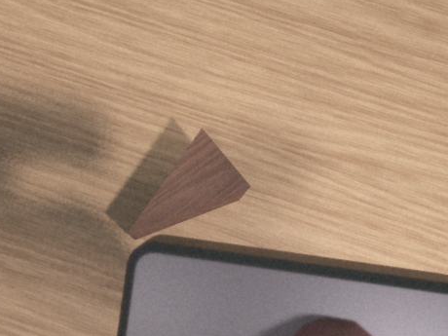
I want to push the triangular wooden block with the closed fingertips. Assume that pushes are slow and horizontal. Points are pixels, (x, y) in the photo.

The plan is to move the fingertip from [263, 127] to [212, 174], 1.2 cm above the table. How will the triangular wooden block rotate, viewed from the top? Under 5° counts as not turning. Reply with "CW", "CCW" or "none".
none
